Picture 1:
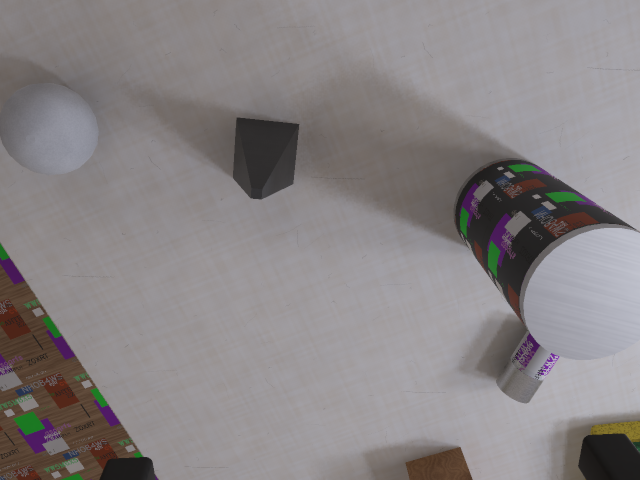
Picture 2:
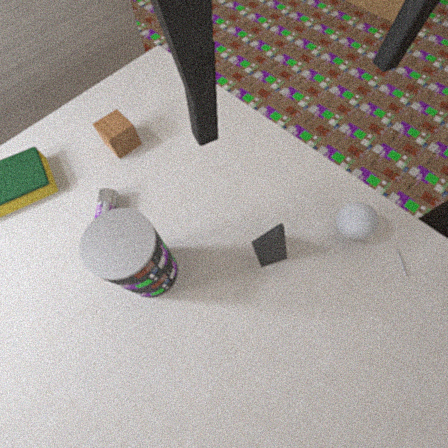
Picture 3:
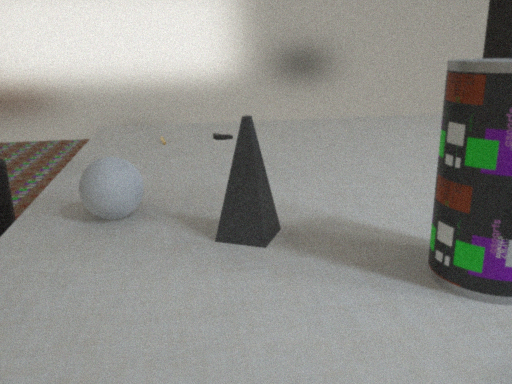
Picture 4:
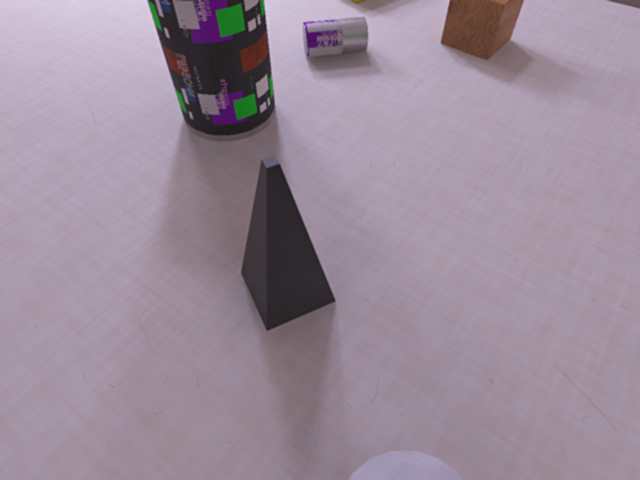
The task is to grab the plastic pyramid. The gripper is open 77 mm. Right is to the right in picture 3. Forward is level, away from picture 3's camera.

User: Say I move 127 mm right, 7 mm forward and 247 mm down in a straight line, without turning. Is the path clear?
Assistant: Yes
